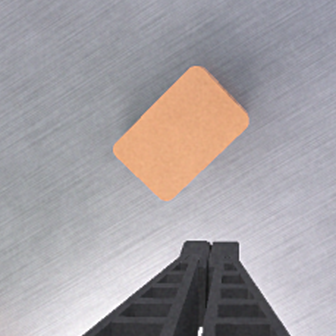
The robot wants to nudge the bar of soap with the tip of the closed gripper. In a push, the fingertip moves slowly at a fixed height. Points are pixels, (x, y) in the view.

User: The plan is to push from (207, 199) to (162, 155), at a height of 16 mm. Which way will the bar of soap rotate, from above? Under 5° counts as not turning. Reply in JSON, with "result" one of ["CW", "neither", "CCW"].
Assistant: {"result": "CW"}
